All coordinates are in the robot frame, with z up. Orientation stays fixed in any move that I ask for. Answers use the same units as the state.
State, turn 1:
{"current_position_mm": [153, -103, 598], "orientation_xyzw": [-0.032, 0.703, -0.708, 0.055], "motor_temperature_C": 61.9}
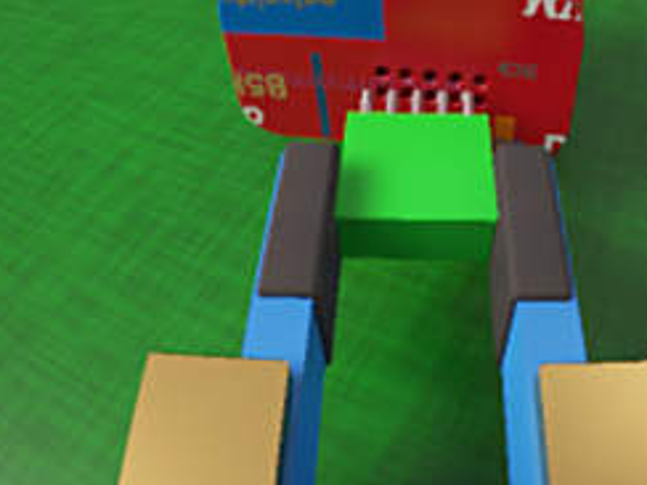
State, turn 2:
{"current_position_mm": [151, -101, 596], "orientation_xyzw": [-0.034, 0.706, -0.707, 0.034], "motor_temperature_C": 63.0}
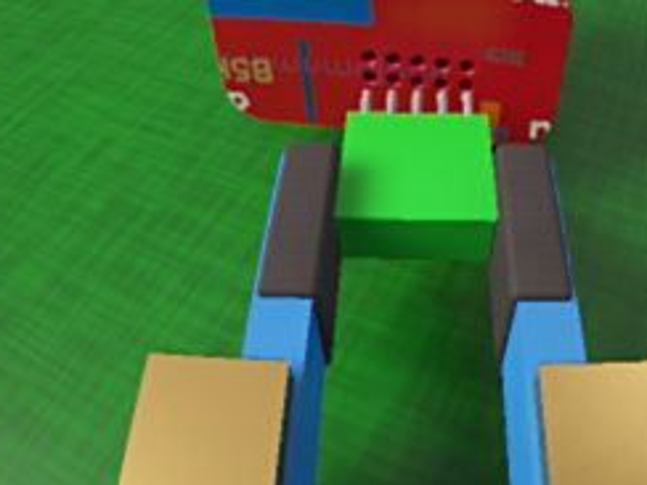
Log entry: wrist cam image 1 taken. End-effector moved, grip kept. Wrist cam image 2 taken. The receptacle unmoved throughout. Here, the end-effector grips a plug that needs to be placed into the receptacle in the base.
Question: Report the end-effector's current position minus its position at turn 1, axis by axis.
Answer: [-2, 2, -2]

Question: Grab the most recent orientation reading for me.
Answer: [-0.034, 0.706, -0.707, 0.034]

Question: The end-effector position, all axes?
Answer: [151, -101, 596]

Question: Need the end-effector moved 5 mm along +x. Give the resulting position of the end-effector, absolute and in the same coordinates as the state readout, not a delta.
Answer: [156, -101, 596]
